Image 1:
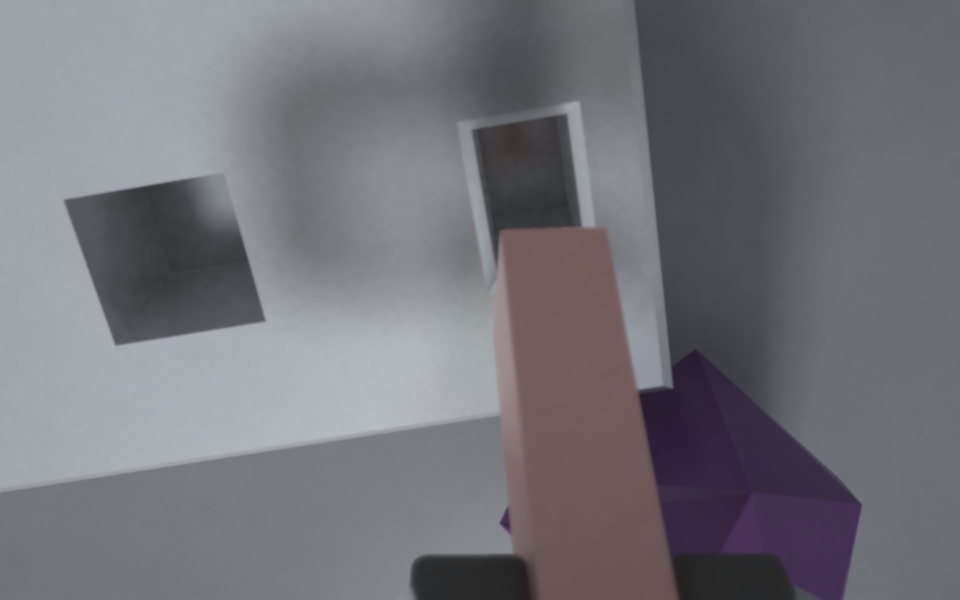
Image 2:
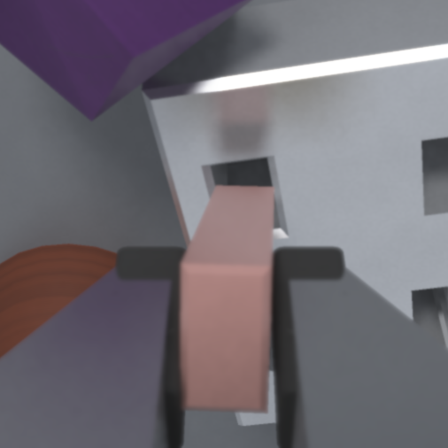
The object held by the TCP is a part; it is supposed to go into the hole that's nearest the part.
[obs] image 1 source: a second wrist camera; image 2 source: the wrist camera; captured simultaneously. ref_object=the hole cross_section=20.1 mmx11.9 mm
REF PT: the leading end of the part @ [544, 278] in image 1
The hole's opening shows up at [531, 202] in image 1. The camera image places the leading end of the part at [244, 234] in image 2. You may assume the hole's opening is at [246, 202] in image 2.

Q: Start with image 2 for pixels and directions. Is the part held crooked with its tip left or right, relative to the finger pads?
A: right

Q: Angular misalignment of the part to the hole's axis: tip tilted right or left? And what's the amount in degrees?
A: right, 3°

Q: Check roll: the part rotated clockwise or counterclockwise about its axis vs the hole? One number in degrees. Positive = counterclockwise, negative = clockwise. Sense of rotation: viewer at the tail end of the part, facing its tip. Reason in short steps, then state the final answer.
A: Across its tip, its midline runs from [220, 233] to [268, 234]
Matched to the hole, that would run from [221, 237] to [267, 230]
So it's rolled about 10° clockwise
Final answer: -10

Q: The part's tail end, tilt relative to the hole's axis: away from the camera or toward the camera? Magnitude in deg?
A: toward, 30°

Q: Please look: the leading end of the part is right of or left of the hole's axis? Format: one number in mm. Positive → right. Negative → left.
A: -0.6

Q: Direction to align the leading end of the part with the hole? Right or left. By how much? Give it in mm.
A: right, 0.6 mm

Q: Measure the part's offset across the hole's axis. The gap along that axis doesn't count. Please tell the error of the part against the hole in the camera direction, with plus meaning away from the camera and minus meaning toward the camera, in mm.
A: -4.5 mm

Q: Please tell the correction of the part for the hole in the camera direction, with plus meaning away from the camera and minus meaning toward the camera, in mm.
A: +4.5 mm
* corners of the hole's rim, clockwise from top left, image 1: [471, 132], [568, 116], [588, 267], [497, 282]
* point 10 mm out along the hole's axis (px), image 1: [537, 227]
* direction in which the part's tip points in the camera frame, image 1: [-0.07, -0.80, 0.59]
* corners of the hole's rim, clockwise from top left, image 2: [210, 170], [267, 162], [280, 233], [227, 240]
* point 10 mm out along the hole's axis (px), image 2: [247, 235]
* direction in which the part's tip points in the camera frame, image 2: [0.06, -0.16, 0.99]
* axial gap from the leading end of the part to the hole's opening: 14.5 mm
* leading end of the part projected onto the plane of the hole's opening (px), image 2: [243, 186]
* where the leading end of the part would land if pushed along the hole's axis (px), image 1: [536, 236]
